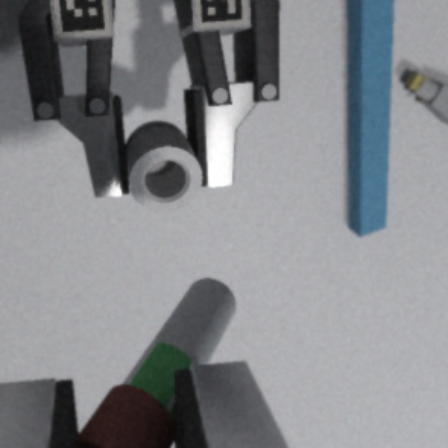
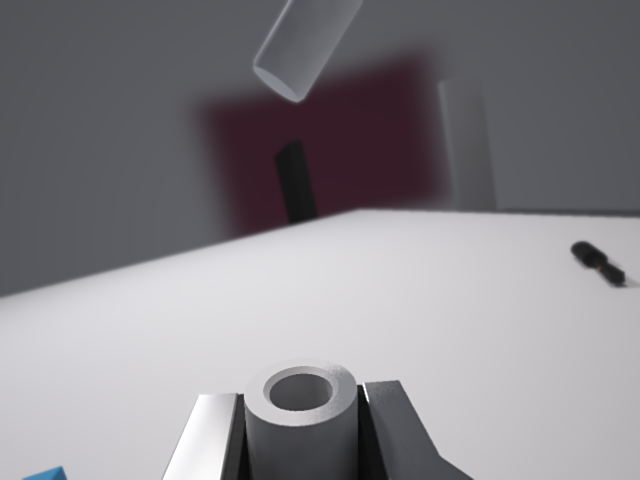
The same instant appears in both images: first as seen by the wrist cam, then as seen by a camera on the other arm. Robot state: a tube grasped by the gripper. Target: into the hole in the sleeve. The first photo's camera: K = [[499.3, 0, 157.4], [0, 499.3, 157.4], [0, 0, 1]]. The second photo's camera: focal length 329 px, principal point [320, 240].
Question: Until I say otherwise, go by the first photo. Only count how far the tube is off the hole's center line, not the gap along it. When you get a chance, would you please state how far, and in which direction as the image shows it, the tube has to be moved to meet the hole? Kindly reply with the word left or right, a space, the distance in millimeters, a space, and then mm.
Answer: left 2.2 mm
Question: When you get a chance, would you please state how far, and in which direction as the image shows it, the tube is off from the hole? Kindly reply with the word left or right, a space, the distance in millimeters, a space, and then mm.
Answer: right 2.2 mm
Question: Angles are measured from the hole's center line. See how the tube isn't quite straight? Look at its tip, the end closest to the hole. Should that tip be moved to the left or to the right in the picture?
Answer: Left
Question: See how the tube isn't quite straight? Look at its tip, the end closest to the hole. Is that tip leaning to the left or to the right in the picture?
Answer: Right
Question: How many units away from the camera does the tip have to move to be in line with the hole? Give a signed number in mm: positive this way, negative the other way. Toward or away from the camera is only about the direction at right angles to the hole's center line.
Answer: 0.9
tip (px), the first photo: [214, 297]
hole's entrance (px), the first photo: [166, 181]
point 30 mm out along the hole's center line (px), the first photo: [182, 234]
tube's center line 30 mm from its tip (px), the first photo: [139, 418]
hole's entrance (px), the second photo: [301, 386]
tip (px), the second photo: [276, 85]
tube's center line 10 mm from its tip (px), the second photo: [308, 31]
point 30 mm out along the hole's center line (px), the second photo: [294, 236]
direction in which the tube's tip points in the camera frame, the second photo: [-0.54, 0.84, 0.09]
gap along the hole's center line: 55.8 mm
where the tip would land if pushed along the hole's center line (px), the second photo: [291, 391]
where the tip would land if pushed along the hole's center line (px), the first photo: [172, 176]
